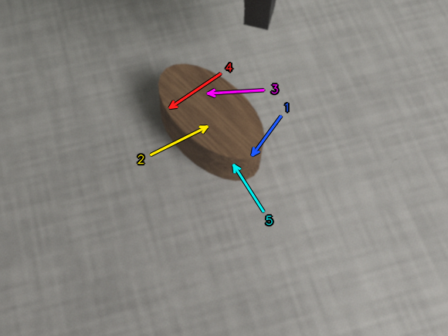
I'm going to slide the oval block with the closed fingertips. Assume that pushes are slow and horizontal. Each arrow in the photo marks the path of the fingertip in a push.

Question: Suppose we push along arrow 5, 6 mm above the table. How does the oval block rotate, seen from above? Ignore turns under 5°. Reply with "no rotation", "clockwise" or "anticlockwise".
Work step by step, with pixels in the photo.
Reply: The push goes from (263, 211) to (233, 165).
In the photo, it goes mostly up.
The center of mass is at (209, 121). Projected to the push's height, it's at (209, 128).
The push's line passes through the center of mass.
Pushing up, through the center of mass, slides it with almost no turn.
Answer: no rotation
